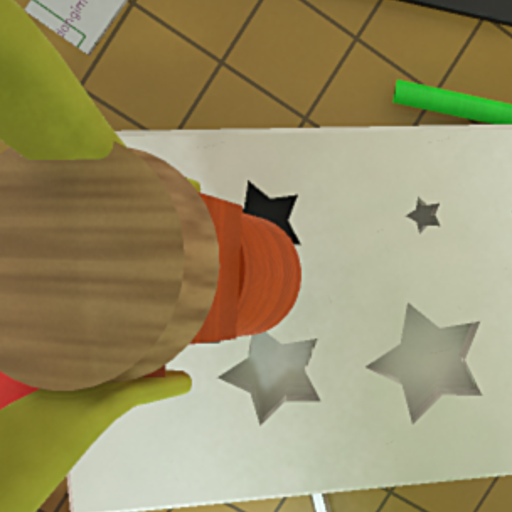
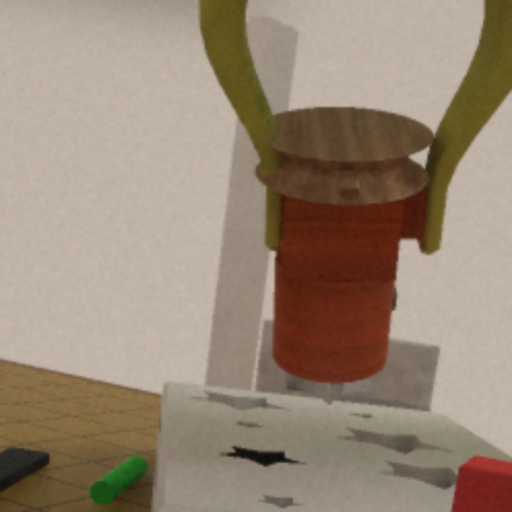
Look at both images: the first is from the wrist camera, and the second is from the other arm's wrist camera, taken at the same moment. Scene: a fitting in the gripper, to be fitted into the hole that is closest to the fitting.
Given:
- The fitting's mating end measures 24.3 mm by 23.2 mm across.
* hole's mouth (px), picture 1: (264, 221)
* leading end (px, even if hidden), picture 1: (262, 277)
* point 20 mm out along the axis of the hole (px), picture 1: (257, 220)
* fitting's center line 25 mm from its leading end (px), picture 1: (213, 273)
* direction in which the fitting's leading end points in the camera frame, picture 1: [0.24, 0.02, 0.97]
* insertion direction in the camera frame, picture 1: [-0.14, -0.10, 0.99]
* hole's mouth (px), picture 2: (261, 456)
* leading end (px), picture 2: (327, 384)
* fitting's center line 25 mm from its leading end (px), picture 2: (332, 304)
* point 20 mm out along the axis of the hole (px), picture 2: (270, 389)
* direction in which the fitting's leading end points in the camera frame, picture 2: [-0.01, 0.82, 0.57]
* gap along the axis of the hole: 23.3 mm
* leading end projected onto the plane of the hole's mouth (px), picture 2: (316, 462)
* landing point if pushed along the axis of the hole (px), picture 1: (269, 271)

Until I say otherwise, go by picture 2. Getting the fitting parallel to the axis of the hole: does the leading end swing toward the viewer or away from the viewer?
toward

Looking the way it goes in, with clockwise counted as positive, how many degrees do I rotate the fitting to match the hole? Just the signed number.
-4

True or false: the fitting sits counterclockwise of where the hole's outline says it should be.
False.

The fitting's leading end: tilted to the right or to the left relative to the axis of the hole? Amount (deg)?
5° right

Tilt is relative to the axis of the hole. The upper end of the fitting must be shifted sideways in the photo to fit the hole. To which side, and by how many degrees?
Right, 5°

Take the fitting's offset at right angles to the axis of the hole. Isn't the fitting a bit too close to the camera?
No

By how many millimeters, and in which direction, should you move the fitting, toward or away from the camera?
2.9 mm toward the camera

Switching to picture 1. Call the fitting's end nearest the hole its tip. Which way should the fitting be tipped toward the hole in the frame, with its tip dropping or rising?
rising

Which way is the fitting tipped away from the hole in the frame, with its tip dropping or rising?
dropping
